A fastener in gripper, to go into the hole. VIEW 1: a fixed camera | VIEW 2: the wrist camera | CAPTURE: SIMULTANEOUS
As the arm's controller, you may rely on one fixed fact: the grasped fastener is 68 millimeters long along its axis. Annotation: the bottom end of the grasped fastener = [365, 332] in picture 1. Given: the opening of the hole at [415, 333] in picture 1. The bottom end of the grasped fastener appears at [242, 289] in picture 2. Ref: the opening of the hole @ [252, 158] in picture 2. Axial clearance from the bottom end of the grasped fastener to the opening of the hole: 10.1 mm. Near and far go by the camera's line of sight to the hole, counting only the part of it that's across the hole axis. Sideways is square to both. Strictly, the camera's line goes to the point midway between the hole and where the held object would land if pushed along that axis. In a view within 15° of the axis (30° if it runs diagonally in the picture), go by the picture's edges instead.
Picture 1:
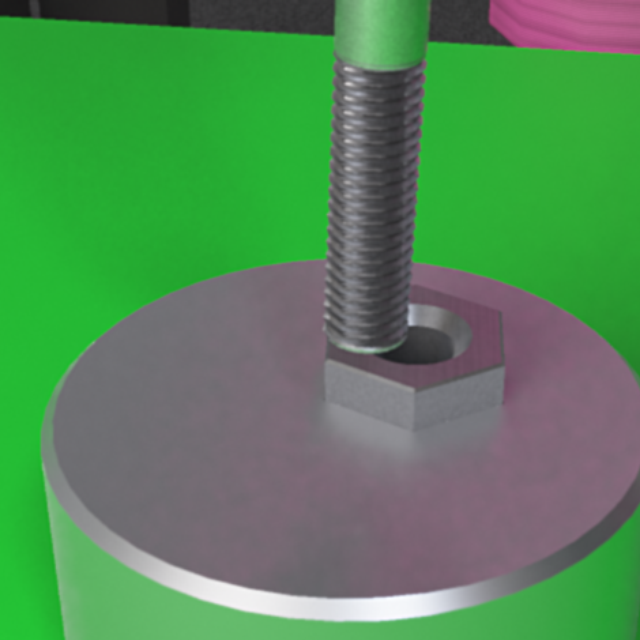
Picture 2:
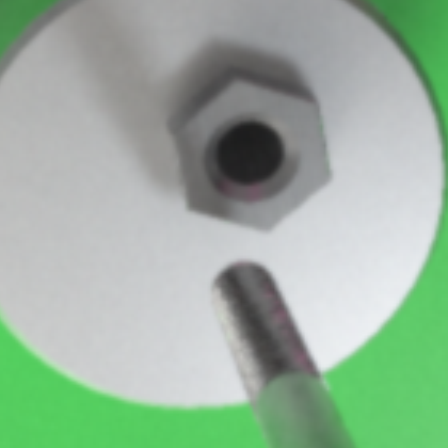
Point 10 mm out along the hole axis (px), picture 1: [416, 265]
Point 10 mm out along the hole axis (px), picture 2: [262, 183]
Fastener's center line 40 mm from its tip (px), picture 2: [303, 429]
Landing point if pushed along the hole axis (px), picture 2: [233, 260]
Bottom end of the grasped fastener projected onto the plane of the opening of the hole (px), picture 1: [365, 404]
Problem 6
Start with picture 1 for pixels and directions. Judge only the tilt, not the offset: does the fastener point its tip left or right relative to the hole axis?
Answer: Left
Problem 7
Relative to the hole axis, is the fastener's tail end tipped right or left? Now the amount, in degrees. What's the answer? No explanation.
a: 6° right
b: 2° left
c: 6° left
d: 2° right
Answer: d
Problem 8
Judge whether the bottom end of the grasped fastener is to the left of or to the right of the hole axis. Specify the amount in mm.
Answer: Left, 6 mm
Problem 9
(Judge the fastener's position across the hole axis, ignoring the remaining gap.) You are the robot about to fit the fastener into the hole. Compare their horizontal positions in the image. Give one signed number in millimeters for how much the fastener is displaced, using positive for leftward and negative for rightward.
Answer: +6 mm
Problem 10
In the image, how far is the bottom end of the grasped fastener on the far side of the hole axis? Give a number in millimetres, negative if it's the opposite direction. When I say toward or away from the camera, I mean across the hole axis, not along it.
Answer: -16
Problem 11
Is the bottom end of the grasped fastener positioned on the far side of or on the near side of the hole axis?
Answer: Near side
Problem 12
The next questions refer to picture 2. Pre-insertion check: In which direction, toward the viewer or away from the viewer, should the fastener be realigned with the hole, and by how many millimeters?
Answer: Toward the viewer, 15 mm
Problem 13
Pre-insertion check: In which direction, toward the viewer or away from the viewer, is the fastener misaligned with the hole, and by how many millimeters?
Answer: Away from the viewer, 15 mm
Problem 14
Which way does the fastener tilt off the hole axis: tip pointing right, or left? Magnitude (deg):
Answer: Left, 2°
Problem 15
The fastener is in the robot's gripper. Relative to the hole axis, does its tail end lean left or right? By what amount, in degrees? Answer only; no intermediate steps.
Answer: Right, 2°
